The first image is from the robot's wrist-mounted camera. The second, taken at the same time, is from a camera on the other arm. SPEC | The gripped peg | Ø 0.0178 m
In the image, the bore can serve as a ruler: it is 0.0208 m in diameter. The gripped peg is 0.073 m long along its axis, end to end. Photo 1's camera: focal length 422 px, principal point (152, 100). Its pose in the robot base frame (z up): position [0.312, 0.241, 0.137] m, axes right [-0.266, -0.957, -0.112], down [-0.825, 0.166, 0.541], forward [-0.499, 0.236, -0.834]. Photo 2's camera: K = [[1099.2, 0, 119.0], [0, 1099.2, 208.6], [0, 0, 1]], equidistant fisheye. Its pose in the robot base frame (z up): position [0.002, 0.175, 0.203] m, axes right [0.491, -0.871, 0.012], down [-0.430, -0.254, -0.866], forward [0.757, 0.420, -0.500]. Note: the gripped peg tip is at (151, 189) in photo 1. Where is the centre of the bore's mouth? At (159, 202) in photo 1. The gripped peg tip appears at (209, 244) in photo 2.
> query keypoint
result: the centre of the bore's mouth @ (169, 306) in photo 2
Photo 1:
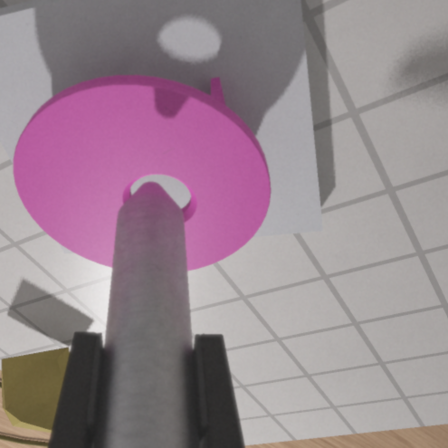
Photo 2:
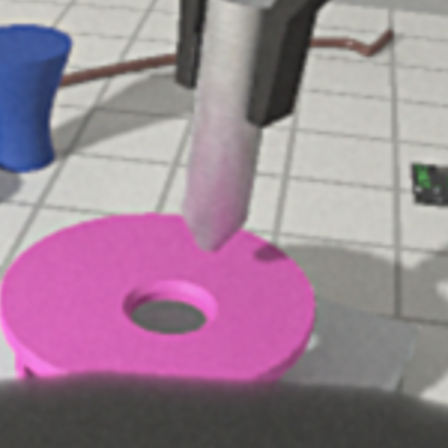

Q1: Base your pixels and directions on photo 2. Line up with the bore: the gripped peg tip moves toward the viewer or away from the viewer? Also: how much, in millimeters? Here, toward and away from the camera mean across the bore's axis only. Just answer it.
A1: toward, 13.6 mm
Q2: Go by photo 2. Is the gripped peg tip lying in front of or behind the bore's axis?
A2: behind
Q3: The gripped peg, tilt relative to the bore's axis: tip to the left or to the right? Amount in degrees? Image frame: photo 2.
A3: left, 4.4°
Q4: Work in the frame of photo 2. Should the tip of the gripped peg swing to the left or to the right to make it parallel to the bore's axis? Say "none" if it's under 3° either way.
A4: right
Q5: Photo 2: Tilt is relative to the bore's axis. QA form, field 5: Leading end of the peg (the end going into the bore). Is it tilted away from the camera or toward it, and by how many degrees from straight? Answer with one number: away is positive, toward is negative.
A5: 3.9°
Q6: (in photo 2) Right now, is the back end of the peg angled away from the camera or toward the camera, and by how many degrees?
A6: Toward the camera, 3.9 degrees
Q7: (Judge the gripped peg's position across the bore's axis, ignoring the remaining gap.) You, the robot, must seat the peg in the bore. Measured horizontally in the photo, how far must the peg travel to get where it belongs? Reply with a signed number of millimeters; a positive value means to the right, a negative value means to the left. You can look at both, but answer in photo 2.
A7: -9.5 mm
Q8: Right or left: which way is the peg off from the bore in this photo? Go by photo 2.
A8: It's off to the right.
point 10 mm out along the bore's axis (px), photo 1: (156, 225)
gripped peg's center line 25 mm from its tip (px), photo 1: (149, 265)
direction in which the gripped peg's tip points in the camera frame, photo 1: [0.01, -0.55, 0.84]
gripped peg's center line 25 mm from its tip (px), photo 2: (221, 165)
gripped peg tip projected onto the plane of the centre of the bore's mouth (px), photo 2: (206, 279)
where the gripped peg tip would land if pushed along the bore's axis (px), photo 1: (155, 163)
